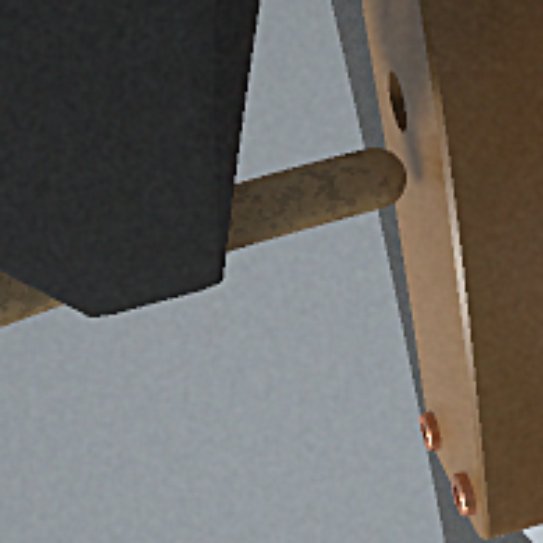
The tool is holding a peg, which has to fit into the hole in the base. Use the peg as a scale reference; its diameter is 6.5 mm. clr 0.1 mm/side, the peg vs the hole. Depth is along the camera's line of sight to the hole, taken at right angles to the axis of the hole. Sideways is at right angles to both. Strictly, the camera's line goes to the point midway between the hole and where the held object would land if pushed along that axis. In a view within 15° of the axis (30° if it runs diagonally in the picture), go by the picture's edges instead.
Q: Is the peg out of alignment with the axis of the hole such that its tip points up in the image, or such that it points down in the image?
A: up

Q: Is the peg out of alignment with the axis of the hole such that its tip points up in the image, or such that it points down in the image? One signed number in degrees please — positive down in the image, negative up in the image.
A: -3
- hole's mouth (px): (397, 101)
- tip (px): (404, 171)
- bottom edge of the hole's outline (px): (403, 132)
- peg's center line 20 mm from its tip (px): (214, 222)
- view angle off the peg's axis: 77°
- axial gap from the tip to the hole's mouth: 1.2 mm
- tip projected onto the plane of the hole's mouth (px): (416, 169)
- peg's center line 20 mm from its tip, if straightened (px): (212, 214)
